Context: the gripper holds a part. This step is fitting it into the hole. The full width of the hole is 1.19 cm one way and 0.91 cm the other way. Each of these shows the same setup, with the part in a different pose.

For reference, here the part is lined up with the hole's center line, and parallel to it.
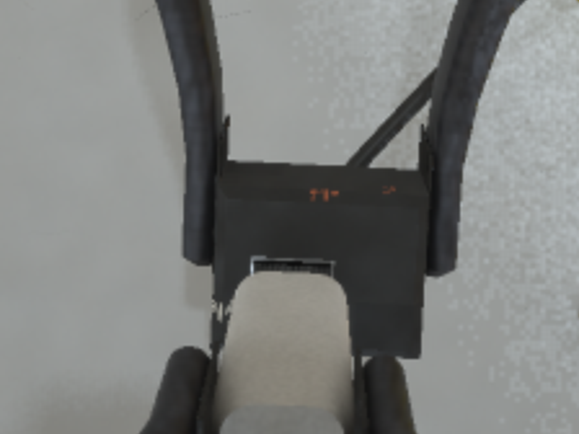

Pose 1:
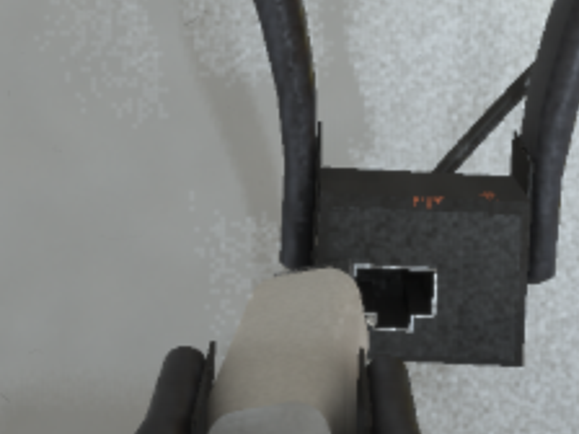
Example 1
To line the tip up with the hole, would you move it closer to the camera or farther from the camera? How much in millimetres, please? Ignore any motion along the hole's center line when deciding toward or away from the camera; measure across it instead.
Farther, 2 mm
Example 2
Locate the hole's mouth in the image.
(394, 291)

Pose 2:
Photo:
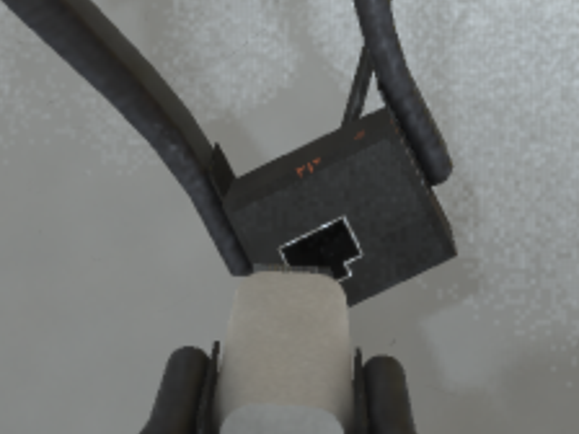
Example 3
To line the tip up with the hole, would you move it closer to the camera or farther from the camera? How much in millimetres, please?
Farther, 1 mm
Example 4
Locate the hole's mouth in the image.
(320, 251)

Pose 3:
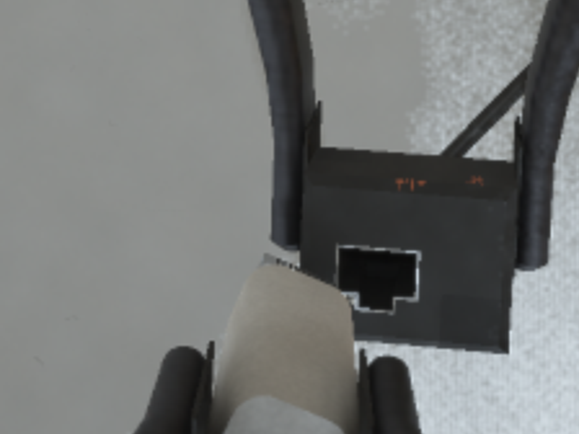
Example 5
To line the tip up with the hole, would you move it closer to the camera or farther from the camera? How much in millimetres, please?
Closer, 6 mm
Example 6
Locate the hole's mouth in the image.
(376, 272)

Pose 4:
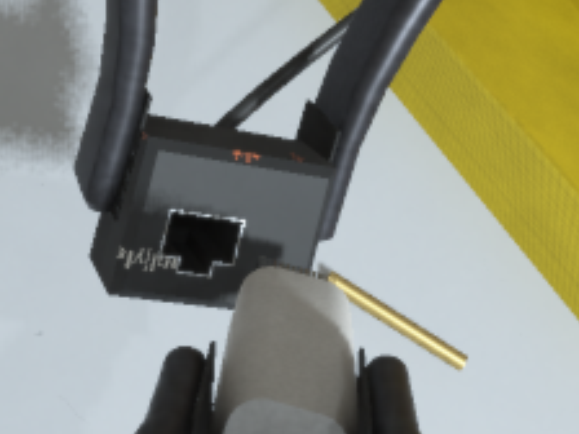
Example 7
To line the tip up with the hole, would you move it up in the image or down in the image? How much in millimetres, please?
Up, 5 mm
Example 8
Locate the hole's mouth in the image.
(202, 238)

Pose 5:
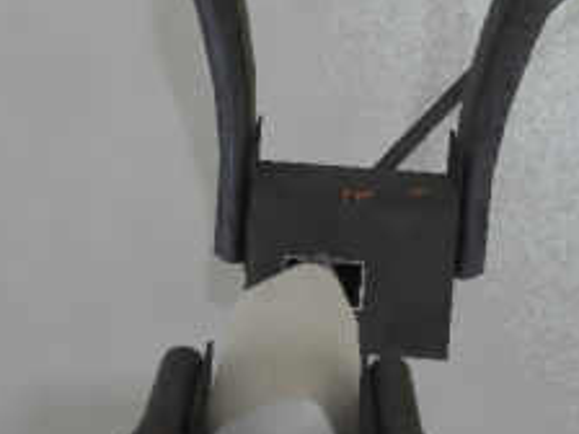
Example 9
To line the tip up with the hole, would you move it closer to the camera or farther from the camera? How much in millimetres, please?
Farther, 1 mm
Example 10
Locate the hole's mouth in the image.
(322, 283)

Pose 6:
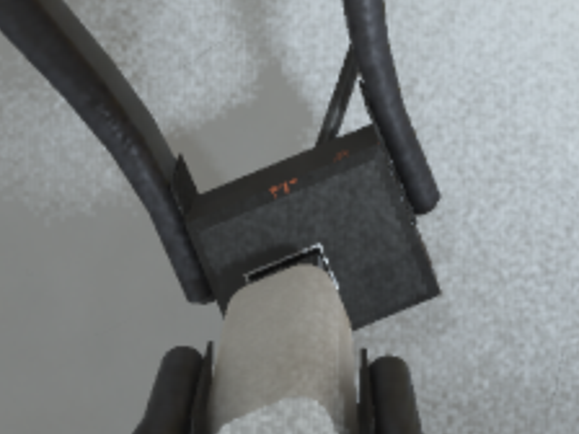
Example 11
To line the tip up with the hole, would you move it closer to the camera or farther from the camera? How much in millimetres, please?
0 mm
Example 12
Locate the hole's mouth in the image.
(291, 281)

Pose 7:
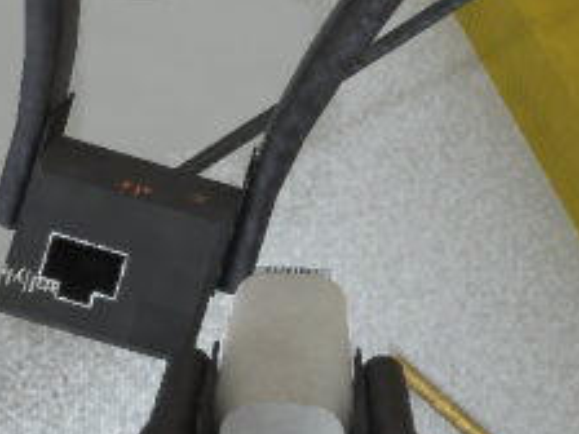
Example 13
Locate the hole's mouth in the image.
(83, 266)
